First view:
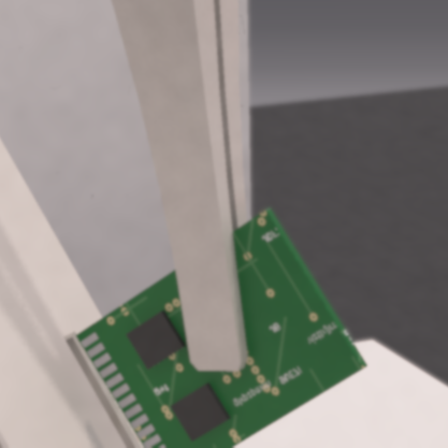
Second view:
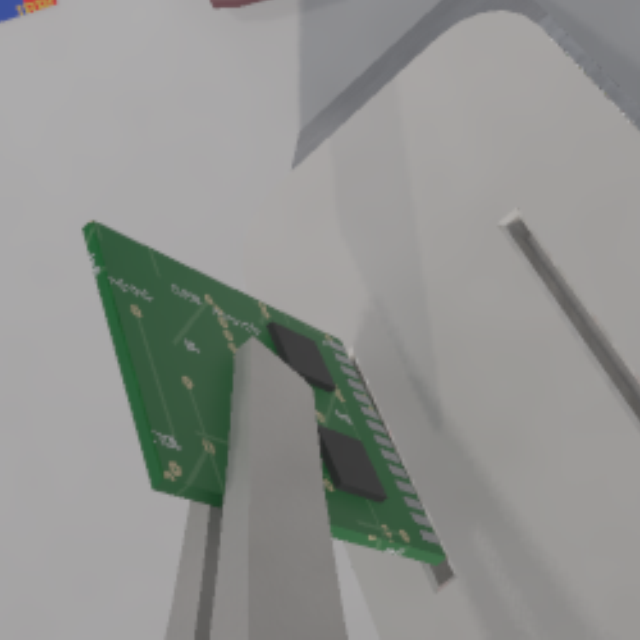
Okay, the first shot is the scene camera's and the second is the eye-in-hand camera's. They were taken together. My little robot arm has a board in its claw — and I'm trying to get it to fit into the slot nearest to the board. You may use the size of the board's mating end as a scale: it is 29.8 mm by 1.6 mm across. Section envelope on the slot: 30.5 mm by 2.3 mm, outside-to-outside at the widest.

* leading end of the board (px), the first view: (123, 409)
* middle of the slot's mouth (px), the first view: (115, 415)
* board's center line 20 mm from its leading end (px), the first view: (205, 357)
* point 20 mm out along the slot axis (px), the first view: (199, 366)
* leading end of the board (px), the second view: (385, 442)
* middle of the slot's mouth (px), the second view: (389, 458)
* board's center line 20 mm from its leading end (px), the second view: (285, 403)
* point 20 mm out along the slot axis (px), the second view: (288, 420)
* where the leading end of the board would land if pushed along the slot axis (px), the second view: (401, 449)
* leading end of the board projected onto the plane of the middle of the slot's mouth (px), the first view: (108, 418)
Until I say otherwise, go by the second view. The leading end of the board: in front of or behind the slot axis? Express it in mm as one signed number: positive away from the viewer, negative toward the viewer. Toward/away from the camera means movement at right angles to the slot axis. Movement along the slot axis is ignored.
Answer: -1.4
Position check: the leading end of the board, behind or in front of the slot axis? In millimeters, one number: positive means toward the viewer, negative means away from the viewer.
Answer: 1.4
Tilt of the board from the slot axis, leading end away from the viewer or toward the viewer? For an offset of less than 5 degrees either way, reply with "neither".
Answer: neither
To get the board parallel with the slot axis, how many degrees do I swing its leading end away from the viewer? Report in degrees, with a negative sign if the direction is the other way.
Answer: -2
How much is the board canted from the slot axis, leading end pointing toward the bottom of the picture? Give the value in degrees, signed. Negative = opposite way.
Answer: 0
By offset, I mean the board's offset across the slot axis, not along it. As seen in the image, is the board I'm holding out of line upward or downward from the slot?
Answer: upward
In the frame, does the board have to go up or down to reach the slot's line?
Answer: It has to go down in the frame.
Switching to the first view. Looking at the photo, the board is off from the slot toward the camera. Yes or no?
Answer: Yes
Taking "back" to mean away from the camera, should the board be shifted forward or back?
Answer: back
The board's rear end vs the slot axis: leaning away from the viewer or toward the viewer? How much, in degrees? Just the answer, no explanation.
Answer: 1 degree toward
